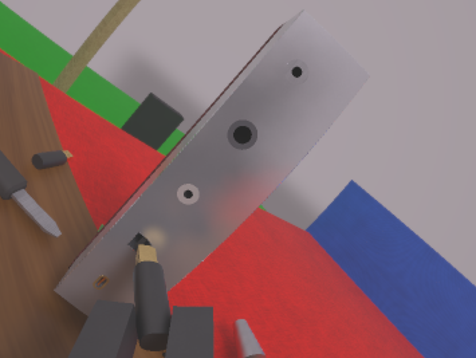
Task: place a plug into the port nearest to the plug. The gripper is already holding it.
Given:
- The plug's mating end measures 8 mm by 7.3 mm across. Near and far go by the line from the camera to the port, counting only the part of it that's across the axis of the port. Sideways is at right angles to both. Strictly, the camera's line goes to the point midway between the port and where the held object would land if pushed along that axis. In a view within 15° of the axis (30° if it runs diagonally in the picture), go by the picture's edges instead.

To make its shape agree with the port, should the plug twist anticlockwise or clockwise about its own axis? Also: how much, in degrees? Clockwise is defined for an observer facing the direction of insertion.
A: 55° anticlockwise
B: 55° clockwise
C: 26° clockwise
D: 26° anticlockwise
C
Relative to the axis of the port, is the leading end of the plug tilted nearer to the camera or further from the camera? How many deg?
nearer, 6°
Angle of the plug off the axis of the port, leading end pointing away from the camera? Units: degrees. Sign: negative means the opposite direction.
-6
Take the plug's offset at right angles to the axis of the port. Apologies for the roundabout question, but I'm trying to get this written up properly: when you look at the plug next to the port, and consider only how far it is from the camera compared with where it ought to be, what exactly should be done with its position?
Move it closer to the camera
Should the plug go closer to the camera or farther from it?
Closer
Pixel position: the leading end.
(145, 251)
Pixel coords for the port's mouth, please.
(140, 244)
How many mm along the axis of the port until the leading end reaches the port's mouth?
2.3 mm
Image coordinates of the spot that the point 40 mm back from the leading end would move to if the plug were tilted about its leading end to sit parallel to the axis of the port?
(123, 313)
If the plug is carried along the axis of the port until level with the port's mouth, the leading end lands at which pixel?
(146, 249)
